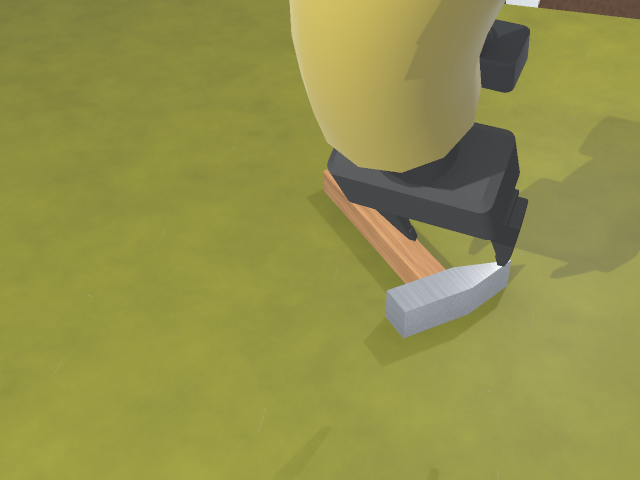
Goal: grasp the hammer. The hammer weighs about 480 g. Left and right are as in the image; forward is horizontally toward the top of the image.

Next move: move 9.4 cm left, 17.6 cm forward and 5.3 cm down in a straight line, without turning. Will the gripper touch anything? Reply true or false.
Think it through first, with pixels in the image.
Path of the gripper's tip: [456, 250] to [318, 173]
Height above the table: 8.1 cm to 2.8 cm
Nothing is in the way.
Answer: false
